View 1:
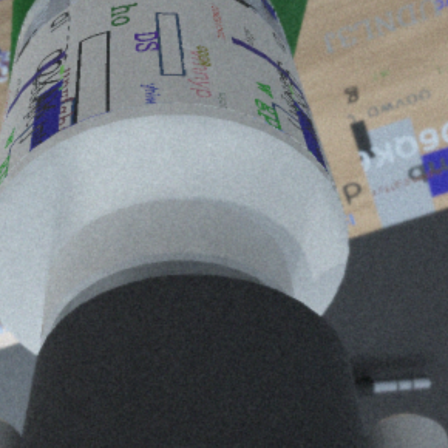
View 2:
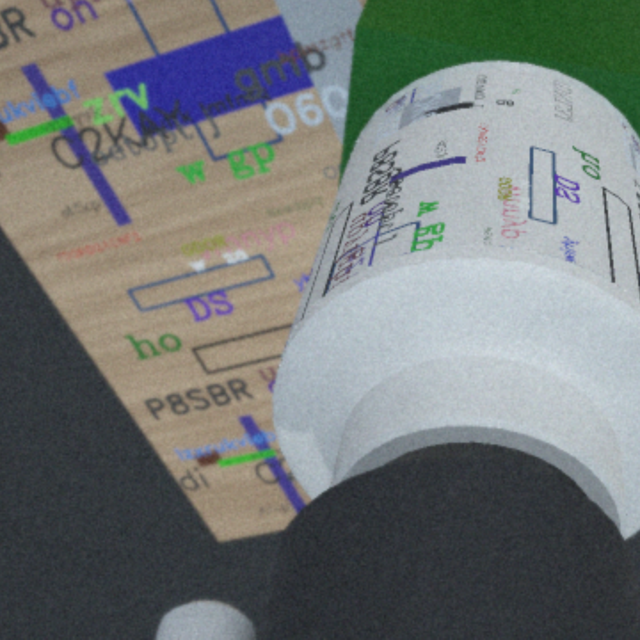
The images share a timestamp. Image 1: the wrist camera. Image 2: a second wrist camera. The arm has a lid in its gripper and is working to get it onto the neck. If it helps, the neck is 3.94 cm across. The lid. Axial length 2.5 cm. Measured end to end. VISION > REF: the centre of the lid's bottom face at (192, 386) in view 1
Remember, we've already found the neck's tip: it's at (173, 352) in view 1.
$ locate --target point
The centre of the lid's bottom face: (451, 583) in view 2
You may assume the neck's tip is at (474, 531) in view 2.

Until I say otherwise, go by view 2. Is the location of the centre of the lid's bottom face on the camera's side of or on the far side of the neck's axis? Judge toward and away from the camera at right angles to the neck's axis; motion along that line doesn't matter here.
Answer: Far side

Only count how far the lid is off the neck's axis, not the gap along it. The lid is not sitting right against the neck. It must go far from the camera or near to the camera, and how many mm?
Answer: Near to the camera, by 1.3 mm.

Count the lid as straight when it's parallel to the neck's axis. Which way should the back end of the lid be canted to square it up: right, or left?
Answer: It should be canted left.

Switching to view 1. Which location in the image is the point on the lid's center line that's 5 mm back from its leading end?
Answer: (192, 417)

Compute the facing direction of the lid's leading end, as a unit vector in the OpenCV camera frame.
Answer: [0.00, -0.53, 0.84]

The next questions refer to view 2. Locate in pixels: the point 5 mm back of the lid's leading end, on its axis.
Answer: (451, 619)

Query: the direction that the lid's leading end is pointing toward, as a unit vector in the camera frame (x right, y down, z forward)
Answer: [0.00, -0.53, 0.84]

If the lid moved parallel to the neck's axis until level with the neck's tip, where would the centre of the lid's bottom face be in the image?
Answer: (455, 536)

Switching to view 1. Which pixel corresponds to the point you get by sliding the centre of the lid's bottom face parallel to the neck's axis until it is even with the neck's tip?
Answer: (189, 346)
